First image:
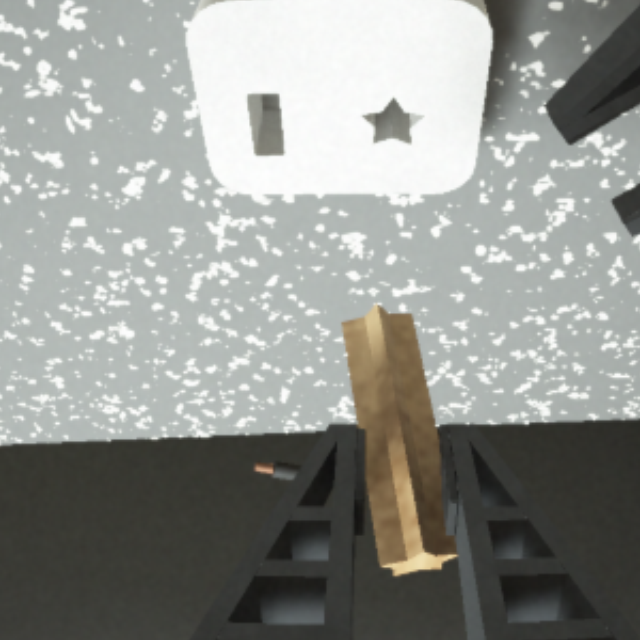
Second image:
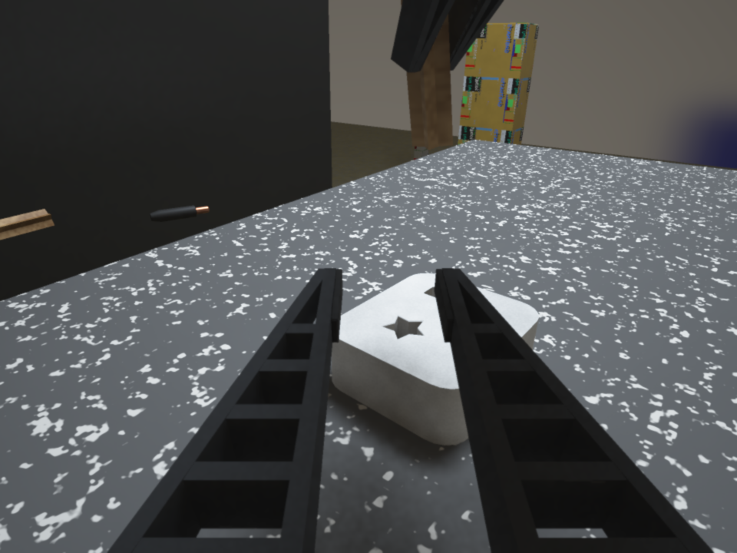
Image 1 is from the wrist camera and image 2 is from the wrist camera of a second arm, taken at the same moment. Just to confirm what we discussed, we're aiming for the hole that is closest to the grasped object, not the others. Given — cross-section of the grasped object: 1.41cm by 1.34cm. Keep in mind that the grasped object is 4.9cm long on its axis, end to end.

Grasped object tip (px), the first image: (376, 324)
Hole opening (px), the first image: (393, 124)
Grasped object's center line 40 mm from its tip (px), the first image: (411, 513)
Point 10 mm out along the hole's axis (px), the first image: (393, 146)
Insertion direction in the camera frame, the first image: [0.00, -0.88, 0.48]
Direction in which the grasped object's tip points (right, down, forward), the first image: [-0.15, -0.90, 0.42]
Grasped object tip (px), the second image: (434, 143)
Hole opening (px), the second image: (404, 327)
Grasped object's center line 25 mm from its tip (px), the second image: (429, 64)
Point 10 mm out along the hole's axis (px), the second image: (406, 305)
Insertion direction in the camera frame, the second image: [-0.01, 0.90, 0.44]
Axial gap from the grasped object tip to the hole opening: 73.1 mm
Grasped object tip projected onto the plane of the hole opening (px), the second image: (420, 326)
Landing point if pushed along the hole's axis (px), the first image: (375, 110)
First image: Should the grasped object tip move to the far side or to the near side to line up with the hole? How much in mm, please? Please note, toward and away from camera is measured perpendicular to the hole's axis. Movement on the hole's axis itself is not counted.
Far side, 4.8 mm
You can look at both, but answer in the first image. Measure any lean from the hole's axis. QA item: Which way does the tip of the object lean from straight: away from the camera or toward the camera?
The tip leans 3.7° toward the camera.
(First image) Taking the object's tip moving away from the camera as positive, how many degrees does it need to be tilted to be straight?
3.7°
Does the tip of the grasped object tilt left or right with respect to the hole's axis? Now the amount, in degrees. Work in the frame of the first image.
Left, 8.4°
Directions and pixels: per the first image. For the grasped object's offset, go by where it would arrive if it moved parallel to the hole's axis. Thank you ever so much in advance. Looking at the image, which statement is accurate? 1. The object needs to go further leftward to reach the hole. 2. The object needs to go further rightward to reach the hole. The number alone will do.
2
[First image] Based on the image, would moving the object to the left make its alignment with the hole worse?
Yes
